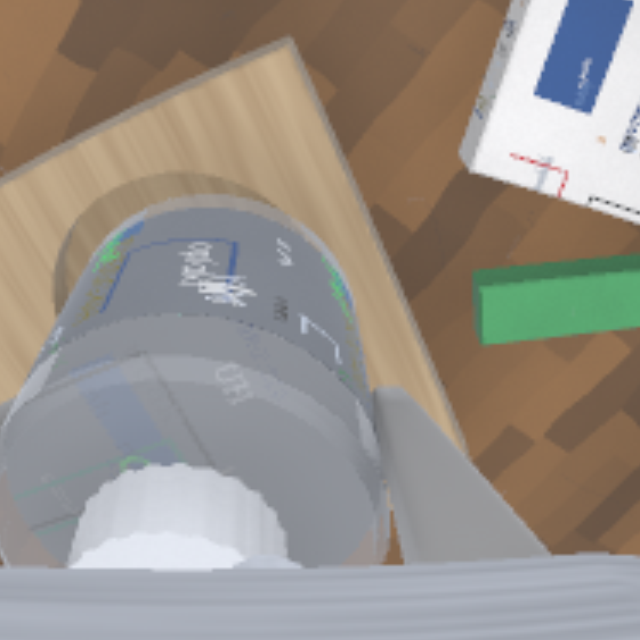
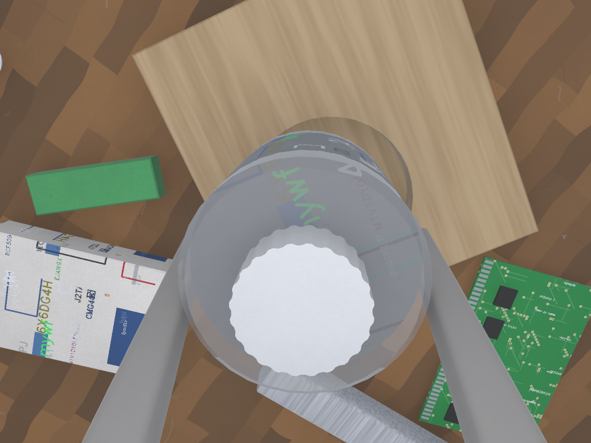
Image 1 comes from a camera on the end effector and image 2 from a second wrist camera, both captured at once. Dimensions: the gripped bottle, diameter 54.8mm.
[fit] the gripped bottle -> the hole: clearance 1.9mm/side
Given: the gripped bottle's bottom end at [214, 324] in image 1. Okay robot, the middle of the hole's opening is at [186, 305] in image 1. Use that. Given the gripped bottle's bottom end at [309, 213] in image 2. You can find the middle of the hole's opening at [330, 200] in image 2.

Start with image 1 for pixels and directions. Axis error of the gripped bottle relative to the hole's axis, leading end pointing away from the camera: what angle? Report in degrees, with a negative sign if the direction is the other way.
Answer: 1
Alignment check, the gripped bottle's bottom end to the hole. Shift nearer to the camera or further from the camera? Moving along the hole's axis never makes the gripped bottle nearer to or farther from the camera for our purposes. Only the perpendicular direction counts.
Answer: further
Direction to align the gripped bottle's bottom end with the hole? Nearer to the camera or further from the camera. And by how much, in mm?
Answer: further, 3.9 mm
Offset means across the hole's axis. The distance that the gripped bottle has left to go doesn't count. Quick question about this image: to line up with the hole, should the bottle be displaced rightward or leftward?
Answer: It should be displaced leftward.
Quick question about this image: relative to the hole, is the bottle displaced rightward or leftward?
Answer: It's displaced rightward.
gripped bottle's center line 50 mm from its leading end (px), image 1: [189, 489]
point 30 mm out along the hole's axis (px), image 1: [162, 383]
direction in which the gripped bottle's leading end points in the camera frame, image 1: [-0.10, -0.53, 0.84]
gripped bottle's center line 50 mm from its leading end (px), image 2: [304, 267]
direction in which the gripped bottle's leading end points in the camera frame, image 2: [0.04, -0.27, 0.96]
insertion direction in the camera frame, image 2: [0.01, -0.25, 0.97]
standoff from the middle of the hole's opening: 11.6 mm
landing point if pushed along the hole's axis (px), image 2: [308, 205]
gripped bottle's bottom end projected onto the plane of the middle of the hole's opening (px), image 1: [221, 297]
